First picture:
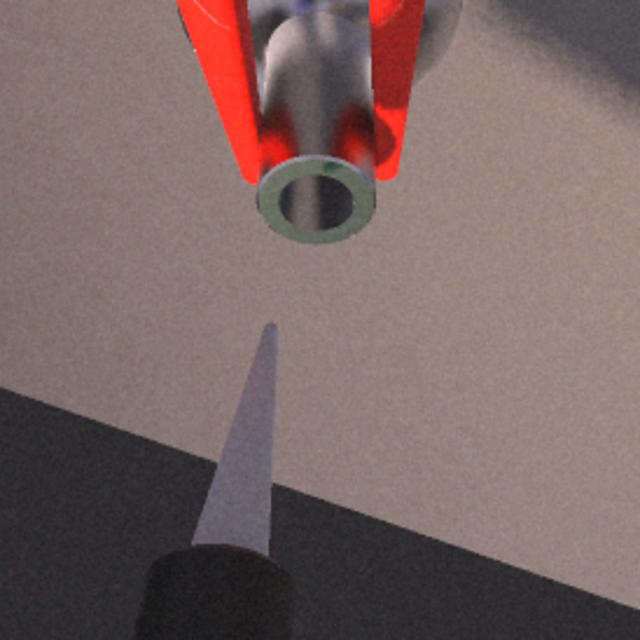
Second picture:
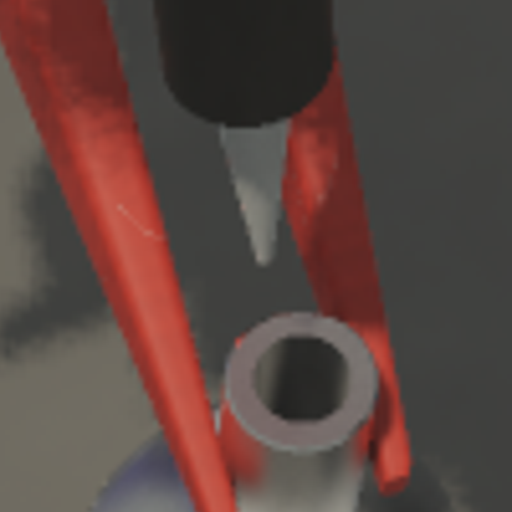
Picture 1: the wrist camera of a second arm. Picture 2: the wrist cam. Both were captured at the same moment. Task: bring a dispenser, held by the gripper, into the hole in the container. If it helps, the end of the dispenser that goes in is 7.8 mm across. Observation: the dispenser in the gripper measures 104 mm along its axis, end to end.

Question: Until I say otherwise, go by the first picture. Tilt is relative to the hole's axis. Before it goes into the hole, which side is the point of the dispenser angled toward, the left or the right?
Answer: It's angled toward the right.
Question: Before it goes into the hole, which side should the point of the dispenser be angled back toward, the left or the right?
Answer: It should be angled back toward the left.
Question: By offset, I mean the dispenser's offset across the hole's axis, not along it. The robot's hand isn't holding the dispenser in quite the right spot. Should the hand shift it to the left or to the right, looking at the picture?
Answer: It should shift it to the right.
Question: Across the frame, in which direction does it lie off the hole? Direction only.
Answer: left
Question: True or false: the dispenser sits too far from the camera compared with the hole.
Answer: False
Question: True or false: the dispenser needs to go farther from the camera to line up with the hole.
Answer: True
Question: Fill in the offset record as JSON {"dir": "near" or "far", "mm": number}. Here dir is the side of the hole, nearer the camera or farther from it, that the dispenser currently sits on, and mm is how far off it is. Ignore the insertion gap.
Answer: {"dir": "near", "mm": 1.4}
